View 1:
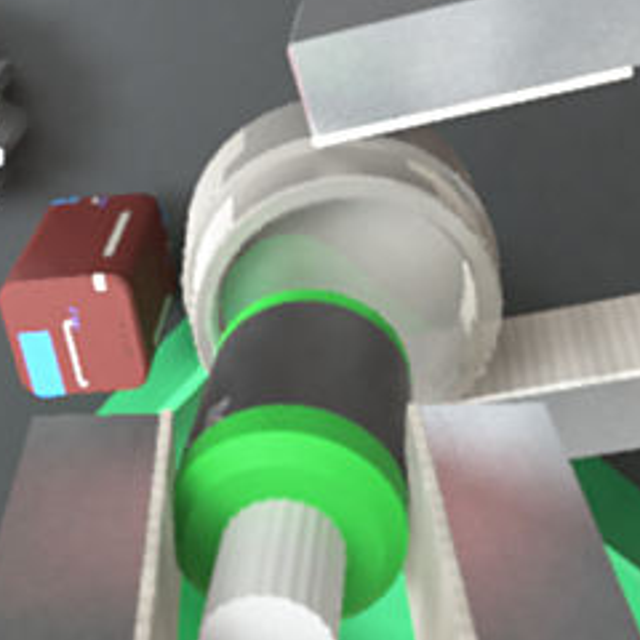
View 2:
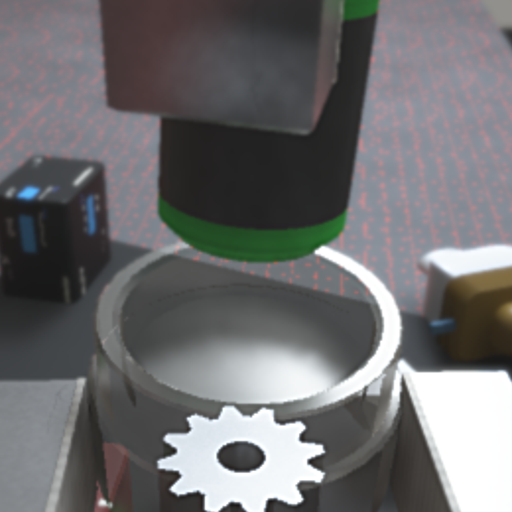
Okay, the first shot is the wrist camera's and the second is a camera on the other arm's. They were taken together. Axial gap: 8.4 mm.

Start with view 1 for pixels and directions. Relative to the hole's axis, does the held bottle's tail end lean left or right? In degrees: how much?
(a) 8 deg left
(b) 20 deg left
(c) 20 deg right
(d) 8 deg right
a

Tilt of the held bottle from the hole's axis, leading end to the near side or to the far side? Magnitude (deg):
2 deg to the far side

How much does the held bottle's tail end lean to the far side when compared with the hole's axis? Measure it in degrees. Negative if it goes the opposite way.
-2
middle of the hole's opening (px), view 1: (348, 322)
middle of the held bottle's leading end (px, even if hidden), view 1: (313, 368)
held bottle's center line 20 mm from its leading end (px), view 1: (296, 473)
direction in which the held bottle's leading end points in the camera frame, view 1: [0.09, -0.46, 0.88]
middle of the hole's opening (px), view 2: (247, 311)
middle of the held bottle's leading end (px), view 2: (249, 229)
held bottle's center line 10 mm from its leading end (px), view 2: (257, 145)
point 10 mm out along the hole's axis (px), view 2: (250, 238)
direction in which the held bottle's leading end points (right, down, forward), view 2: [-0.06, 0.86, 0.51]
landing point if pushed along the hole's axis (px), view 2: (247, 289)
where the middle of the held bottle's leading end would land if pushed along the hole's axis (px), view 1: (309, 331)

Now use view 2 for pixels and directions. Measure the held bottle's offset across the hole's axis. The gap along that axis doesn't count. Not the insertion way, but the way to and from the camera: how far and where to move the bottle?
4.5 mm closer to the camera

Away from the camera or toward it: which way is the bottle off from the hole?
away
